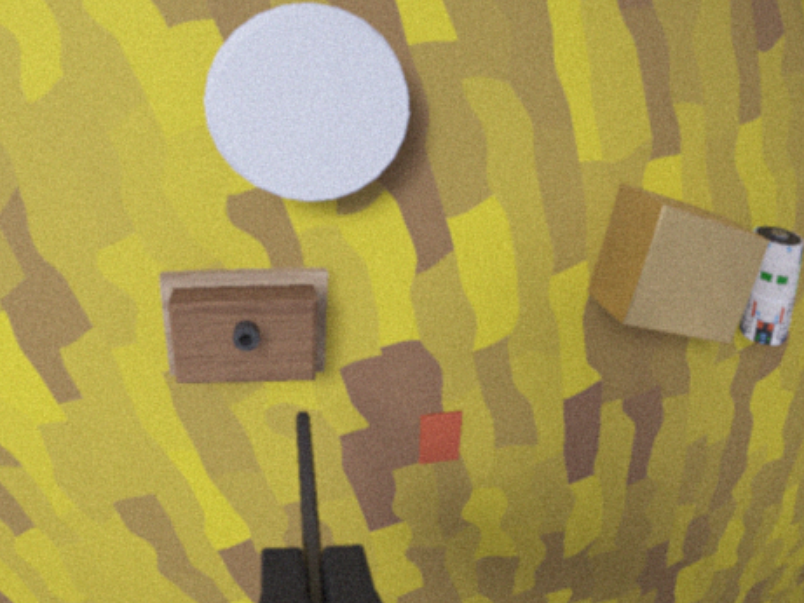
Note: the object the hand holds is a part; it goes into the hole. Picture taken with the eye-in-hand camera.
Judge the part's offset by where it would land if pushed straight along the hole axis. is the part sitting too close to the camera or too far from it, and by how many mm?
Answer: too far from the camera, 20 mm
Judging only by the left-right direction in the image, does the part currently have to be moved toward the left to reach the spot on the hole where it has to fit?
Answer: Yes
